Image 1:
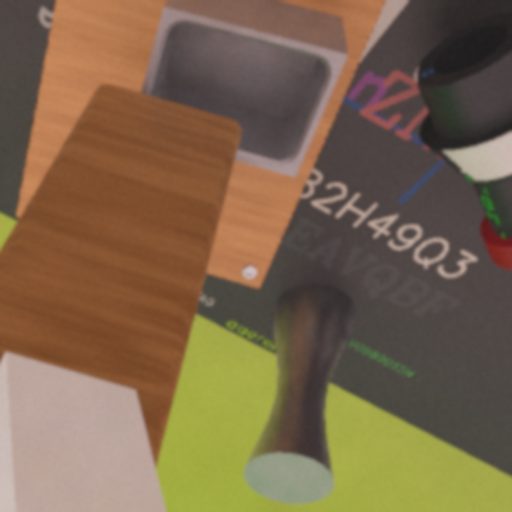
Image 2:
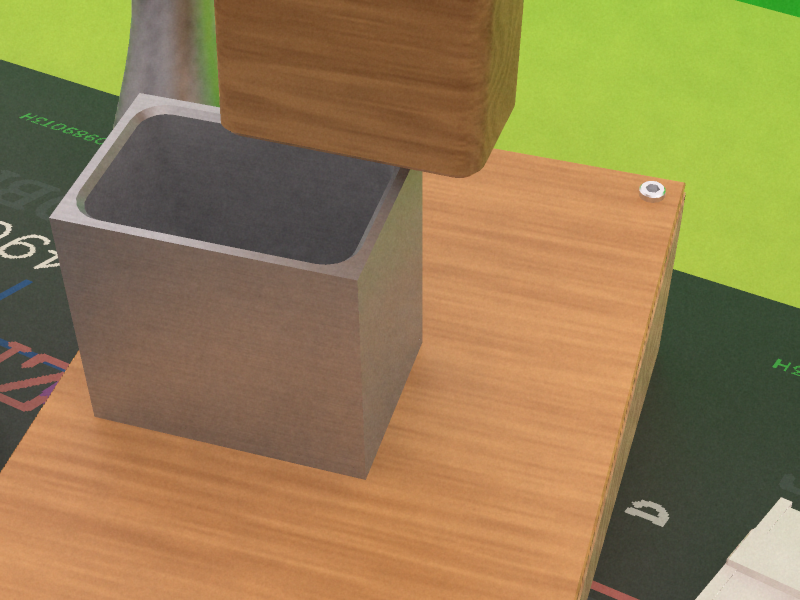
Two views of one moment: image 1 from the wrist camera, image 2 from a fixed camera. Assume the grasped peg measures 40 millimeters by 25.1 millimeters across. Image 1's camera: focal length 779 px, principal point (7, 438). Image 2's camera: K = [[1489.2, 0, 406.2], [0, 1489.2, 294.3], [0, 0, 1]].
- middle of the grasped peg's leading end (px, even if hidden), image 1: (157, 145)
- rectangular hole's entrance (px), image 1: (232, 95)
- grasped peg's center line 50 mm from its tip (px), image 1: (118, 240)
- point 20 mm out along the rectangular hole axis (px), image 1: (225, 119)
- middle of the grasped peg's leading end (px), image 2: (369, 117)
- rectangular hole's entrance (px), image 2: (240, 179)
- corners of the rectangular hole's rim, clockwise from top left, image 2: (147, 104), (401, 151), (345, 264), (72, 210)
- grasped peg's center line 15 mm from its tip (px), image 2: (371, 27)
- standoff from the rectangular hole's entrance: 2.6 mm
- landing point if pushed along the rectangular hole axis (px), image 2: (370, 131)
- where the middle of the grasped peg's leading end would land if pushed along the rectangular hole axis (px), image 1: (159, 141)
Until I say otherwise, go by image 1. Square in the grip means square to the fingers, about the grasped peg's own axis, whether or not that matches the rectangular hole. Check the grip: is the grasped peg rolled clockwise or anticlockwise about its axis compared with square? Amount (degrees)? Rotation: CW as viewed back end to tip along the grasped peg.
anticlockwise, 11 degrees
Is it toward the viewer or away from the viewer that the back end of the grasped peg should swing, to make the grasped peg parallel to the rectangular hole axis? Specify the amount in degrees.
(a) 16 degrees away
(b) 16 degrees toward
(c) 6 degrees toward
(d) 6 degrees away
c
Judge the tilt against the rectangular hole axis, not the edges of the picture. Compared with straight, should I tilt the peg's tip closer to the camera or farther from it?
Farther from the camera.
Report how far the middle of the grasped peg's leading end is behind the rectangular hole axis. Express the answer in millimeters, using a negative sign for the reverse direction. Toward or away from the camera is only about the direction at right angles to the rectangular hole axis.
16.6
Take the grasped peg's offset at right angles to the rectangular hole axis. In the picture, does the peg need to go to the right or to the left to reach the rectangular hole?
It needs to go to the right.
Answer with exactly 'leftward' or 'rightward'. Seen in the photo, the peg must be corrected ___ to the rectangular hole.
rightward
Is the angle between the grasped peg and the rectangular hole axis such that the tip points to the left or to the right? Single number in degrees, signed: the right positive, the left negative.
0
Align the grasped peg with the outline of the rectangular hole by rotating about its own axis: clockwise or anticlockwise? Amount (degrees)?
anticlockwise, 1 degree
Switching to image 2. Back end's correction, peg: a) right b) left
b
